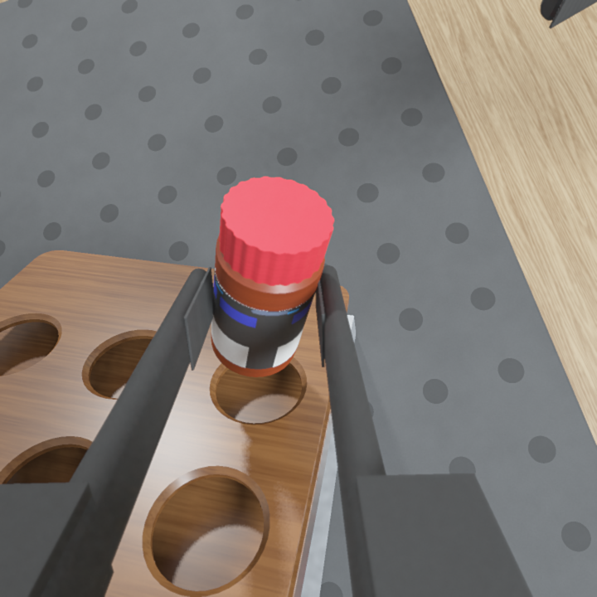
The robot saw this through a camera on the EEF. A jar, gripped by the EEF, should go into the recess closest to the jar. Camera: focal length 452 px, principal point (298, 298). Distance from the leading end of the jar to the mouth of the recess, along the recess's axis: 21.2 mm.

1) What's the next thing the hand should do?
Swing the jar's rear end 9° left and 13° to the far side, pivoting on its leading end. Shift the jar 0.0017 m to the near side. Then push it straight in.

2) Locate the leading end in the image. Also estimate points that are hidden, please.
(254, 341)

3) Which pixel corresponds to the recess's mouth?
(258, 382)

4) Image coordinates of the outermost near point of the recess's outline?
(262, 419)

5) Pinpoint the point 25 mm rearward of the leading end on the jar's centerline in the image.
(262, 299)

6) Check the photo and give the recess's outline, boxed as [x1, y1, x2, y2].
[214, 350, 301, 419]

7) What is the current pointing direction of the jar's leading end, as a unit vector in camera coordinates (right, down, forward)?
[-0.18, 0.61, 0.77]

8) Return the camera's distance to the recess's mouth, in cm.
18.0 cm

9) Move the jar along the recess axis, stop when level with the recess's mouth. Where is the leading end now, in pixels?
(258, 379)

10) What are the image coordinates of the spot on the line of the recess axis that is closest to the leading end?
(253, 345)
